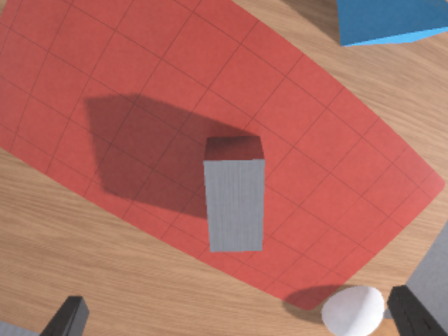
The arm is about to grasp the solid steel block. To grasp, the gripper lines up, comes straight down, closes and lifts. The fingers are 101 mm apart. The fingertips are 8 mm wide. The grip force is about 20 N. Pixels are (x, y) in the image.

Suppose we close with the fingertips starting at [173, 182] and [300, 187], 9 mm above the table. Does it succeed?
Yes
